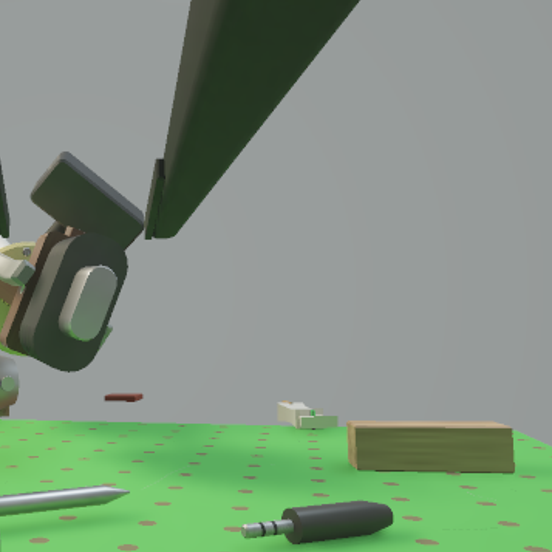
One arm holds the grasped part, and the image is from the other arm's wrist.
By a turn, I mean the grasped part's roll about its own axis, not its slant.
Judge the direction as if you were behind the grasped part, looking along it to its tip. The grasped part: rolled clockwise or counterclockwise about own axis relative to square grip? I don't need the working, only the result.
Clockwise

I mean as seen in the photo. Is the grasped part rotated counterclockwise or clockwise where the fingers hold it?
Counterclockwise

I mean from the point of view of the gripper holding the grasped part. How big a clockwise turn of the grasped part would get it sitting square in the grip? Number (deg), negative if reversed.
-15

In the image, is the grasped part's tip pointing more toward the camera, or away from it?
Toward
